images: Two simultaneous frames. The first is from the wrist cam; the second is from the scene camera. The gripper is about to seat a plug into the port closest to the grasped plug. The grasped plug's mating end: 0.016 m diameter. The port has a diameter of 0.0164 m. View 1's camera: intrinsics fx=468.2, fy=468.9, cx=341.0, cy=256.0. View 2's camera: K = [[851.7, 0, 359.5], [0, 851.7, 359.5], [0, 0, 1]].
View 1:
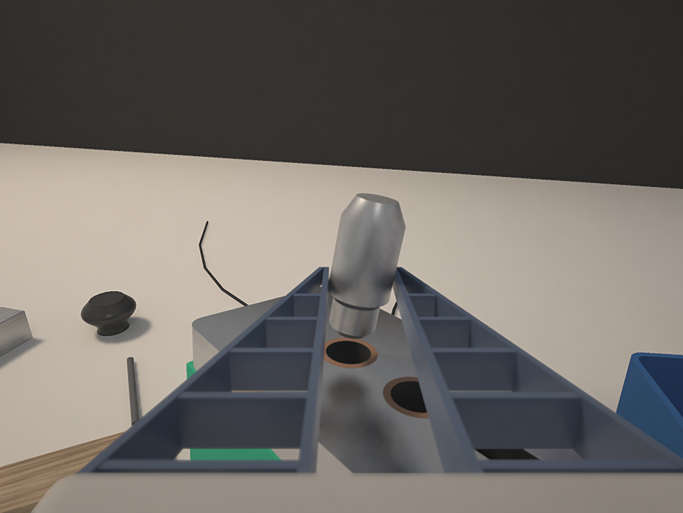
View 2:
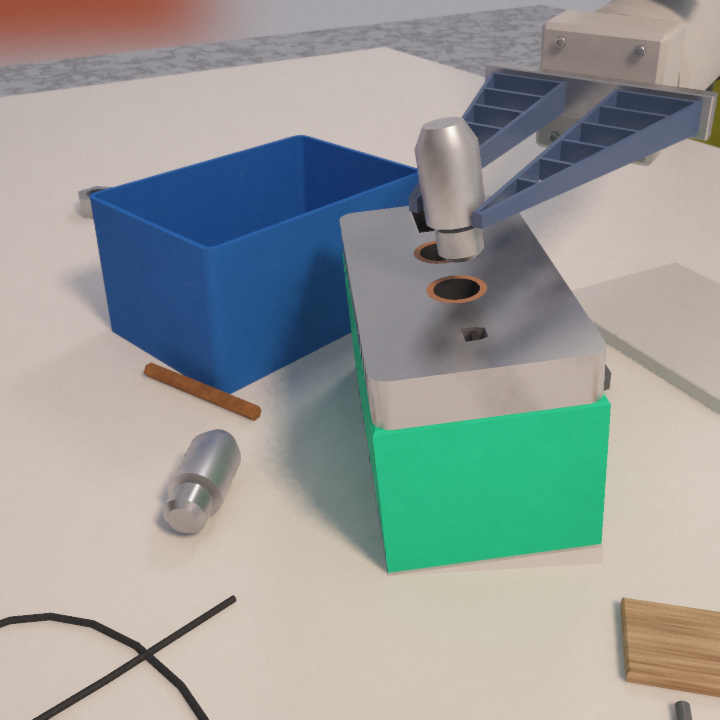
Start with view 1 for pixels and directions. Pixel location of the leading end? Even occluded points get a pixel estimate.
(350, 330)

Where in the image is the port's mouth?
(348, 352)

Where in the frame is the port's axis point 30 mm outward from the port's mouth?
(354, 274)

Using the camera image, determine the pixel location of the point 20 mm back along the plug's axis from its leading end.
(361, 276)

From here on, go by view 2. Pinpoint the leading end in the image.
(461, 255)

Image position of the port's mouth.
(456, 288)

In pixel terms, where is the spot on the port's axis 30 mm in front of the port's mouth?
(453, 208)

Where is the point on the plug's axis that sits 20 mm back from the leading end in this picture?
(454, 201)

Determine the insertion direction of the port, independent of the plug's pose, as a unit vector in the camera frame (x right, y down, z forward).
[0.10, 0.85, 0.52]

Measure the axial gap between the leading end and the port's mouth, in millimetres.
10.9

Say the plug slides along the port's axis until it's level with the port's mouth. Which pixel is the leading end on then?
(463, 283)

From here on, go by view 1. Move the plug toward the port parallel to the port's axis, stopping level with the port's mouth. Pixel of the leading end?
(348, 358)

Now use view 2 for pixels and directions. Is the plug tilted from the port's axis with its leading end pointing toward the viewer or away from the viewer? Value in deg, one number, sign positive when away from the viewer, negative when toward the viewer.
-3

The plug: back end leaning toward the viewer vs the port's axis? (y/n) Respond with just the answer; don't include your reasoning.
No

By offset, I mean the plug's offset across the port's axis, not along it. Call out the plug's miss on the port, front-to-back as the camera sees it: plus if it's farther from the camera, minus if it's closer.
+3.8 mm

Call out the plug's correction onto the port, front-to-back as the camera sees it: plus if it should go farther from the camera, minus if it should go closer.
-3.8 mm
